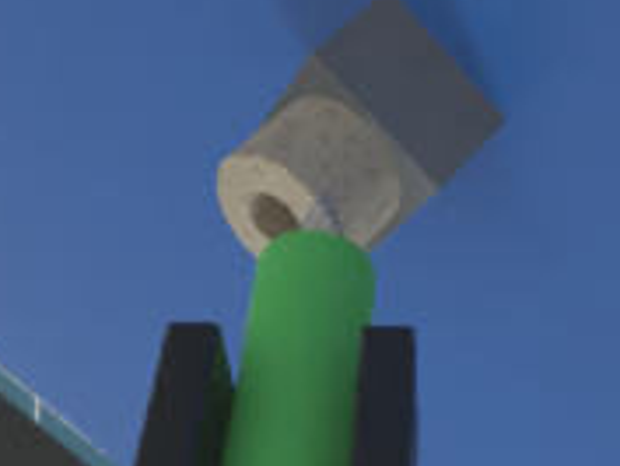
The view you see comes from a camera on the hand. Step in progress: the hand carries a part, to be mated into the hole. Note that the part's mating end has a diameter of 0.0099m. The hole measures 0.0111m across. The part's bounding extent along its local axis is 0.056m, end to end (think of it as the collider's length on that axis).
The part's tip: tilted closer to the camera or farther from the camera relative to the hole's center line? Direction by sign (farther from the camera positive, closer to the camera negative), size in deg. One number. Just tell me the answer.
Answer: 22
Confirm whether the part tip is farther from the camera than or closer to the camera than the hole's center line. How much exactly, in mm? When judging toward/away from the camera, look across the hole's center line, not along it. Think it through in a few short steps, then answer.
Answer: Tip at (326, 195), hole at (276, 222)
Gap along the axis ≈ 6.9 mm
Pushed straight in, it lands at (354, 169)
Its miss has a component of 93.7 px closer to the camera
Scale that way ≈ 3.77 px/mm
Offset = 93.7 / 3.77 = 24.9 mm
=> Closer, 24.9 mm
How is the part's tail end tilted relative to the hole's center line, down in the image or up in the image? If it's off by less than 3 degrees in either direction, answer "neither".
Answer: Down
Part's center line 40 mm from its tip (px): (299, 412)
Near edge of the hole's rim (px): (289, 209)
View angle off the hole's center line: 57 degrees
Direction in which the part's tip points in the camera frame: [0.01, -0.79, 0.61]
